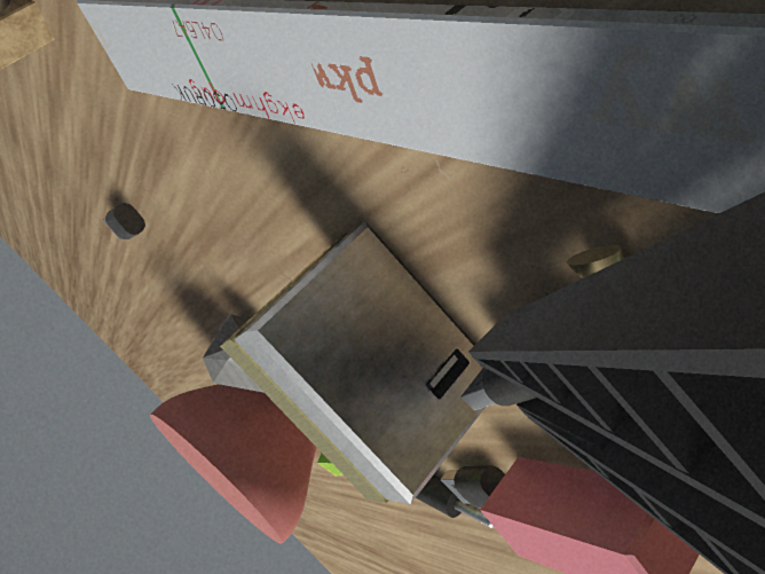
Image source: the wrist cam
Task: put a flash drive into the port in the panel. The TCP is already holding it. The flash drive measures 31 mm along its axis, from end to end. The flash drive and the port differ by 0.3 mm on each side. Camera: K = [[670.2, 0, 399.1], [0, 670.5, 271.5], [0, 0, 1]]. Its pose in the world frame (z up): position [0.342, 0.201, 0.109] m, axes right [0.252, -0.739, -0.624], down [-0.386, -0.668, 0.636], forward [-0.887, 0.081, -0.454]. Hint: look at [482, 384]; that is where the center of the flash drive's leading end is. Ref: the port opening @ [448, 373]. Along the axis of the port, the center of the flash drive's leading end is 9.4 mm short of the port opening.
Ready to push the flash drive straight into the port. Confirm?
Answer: Not yet. Tilt the flash drive's back end 7° toward the bottom of the picture and 3° further from the camera, pivoting on its leading end. Move the flash drive 4 mm toward the top of the picture and 3 mm nearer to the camera. Then slide it straight in.
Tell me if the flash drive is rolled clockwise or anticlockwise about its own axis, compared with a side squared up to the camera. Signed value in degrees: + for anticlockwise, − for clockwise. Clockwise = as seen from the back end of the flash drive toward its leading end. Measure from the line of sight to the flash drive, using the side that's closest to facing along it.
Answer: 27
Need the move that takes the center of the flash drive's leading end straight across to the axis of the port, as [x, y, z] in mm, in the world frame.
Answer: [1.1, 4.5, 0.1]
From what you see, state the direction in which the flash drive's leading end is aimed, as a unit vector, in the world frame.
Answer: [-0.99, 0.11, 0.03]
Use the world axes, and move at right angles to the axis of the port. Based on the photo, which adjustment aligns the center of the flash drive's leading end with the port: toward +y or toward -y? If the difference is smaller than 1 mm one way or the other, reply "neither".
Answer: +y
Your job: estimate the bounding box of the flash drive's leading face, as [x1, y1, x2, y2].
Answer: [459, 358, 503, 411]
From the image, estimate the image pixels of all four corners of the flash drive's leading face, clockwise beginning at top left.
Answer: [489, 358], [503, 372], [474, 411], [459, 397]
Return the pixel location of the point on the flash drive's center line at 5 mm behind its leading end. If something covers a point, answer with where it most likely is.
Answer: [492, 380]
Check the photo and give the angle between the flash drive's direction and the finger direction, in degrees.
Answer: 21
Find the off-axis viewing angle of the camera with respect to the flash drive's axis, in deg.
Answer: 30
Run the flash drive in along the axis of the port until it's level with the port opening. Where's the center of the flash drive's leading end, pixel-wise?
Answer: [461, 387]
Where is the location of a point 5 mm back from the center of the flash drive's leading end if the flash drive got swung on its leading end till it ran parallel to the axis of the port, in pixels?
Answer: [494, 382]
